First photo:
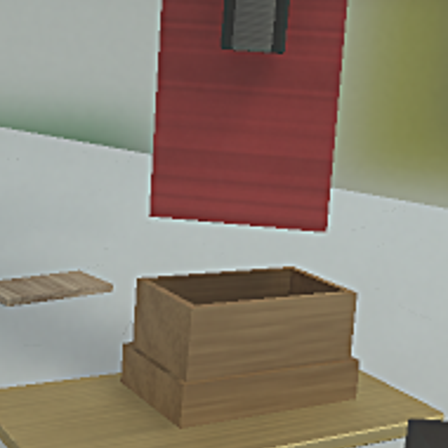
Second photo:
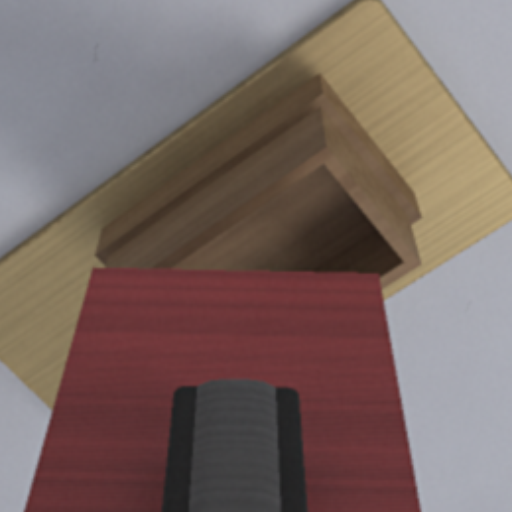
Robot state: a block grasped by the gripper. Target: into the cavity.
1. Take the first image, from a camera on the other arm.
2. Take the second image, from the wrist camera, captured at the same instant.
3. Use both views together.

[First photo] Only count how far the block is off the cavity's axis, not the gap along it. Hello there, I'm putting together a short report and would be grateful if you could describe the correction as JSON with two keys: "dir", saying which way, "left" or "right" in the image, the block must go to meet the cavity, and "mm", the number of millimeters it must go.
{"dir": "right", "mm": 3.7}
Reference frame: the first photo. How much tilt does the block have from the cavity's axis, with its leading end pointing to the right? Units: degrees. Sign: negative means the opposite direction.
1
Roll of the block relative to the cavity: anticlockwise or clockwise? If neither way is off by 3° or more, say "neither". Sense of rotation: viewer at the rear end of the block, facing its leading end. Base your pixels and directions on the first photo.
clockwise
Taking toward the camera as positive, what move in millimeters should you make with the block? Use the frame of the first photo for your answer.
2.9 mm
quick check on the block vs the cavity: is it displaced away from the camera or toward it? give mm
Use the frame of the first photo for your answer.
away from the camera, 2.9 mm
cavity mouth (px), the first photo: x=247, y=285
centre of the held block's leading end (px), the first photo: x=240, y=216
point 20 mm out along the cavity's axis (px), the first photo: x=253, y=217
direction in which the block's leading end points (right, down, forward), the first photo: [-0.06, 0.98, 0.17]
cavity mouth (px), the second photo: x=256, y=285
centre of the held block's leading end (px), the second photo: x=234, y=328
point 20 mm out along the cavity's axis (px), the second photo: x=256, y=343
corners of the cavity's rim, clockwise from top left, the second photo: x=112, y=308, x=323, y=163, x=404, y=262, x=196, y=395
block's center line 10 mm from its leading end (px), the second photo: x=233, y=361
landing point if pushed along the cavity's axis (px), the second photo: x=236, y=273
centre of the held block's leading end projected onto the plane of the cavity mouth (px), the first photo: x=234, y=281
